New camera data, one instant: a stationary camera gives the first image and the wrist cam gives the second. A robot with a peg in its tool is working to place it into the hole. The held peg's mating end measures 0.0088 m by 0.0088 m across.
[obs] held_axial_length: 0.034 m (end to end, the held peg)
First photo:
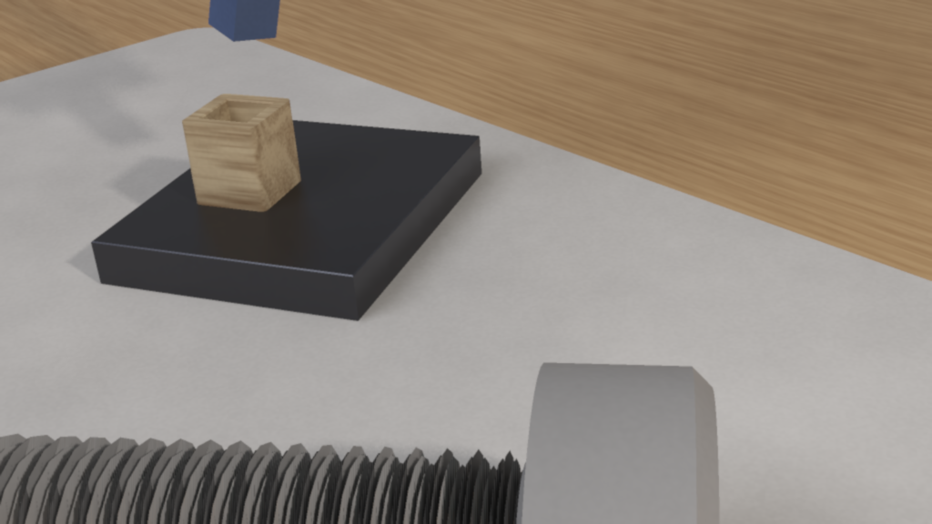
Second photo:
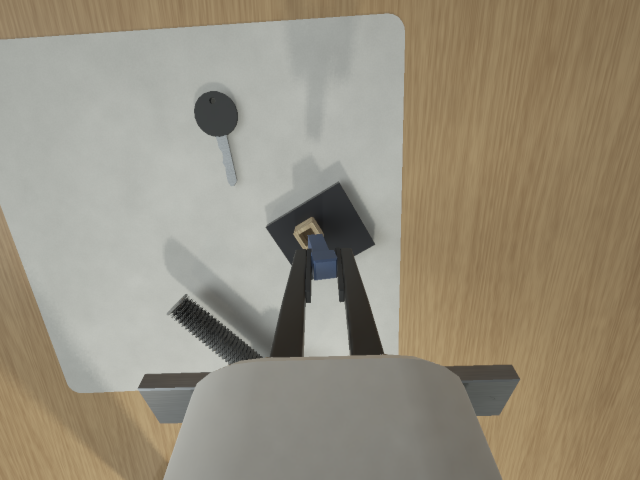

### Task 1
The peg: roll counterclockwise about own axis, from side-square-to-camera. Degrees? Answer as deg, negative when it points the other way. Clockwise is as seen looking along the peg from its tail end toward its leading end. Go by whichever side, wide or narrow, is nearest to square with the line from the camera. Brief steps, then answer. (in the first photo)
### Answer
Across its leading end, its midline runs from (220, 32) to (263, 29)
Square to the camera, that would run from (217, 27) to (266, 34)
So it's rolled about 33° counterclockwise
Final answer: 33

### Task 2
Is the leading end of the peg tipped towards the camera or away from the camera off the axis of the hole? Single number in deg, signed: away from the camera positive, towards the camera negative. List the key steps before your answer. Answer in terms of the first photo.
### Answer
If it were straight, the peg would be seen about 73° from end-on
It's seen about 70° from end-on
Its tail end leans 73 - 70 = 3° towards the camera, so its leading end points away from the camera
Final answer: 3

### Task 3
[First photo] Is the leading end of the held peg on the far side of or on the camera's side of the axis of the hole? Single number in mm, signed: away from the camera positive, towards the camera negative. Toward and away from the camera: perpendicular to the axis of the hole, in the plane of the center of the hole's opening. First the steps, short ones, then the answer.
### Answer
The first photo: leading end at (242, 30), hole at (236, 110)
The second photo: leading end at (315, 240), hole at (308, 237)
Let g be the gap along the axis, d the offset away from the first photo's camera, and s the offset to the right in the first photo
s ≈ 3.2 mm
In the first photo it looks 13.9 mm out along the axis: 0.94 g + 0.34 d = 13.9
In the second photo it looks 1.7 mm out along the axis: 0.3 g - 0.9 d + 0.31 s = 1.7
Solving: g = 13.5 mm, d = 3.7 mm
Final answer: 3.7

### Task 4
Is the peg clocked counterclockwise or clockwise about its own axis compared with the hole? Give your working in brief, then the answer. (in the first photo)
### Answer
Across its leading end, its midline runs from (220, 32) to (263, 29)
Matched to the hole, that would run from (229, 36) to (254, 25)
So it's rolled about 29° clockwise
Final answer: Clockwise
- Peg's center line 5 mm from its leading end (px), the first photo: (244, 4)
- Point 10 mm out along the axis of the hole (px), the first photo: (227, 57)
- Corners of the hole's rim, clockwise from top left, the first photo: (200, 117), (227, 99), (272, 102), (246, 121)
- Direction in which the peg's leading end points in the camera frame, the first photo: [-0.18, 0.86, 0.48]
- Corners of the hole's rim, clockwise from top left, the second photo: (298, 234), (310, 227), (318, 239), (306, 246)
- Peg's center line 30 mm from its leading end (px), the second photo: (324, 266)
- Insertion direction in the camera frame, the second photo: [0.00, -0.30, 0.95]
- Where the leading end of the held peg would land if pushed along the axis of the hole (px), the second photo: (315, 234)
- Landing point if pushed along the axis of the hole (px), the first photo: (253, 101)

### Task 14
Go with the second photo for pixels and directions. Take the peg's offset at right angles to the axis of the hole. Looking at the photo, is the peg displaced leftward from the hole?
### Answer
No

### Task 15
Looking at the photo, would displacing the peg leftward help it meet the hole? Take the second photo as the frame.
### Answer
Yes
